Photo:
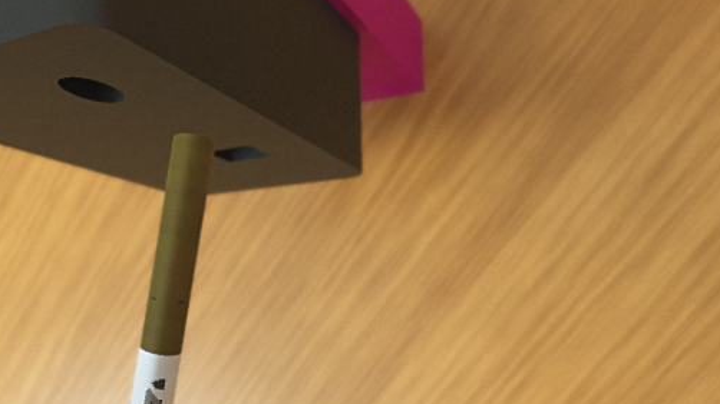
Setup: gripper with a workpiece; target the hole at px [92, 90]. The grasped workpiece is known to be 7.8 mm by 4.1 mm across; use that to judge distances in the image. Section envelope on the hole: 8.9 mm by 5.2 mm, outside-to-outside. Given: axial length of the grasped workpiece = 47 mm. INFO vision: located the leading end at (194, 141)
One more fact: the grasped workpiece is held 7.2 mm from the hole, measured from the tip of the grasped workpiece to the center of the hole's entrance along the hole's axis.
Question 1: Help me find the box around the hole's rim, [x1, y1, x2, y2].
[57, 77, 124, 102]

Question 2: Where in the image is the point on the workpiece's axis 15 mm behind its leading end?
(169, 294)

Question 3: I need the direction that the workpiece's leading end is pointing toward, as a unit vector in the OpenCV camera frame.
[0.16, -0.99, -0.02]

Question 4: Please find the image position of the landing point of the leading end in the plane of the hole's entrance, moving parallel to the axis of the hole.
(194, 68)

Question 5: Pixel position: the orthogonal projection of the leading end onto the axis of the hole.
(91, 156)

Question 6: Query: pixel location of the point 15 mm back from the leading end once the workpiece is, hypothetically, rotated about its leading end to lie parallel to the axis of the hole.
(194, 296)

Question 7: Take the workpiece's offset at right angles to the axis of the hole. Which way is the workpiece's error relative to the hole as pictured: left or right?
Right

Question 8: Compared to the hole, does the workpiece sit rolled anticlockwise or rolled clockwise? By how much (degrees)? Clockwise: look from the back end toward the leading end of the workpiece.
33° clockwise

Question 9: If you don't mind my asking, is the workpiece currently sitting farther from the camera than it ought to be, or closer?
closer

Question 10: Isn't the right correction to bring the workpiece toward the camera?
No

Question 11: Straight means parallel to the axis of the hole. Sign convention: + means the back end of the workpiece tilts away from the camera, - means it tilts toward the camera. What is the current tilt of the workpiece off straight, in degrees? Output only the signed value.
+7

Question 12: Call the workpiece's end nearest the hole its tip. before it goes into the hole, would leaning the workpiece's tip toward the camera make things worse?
yes
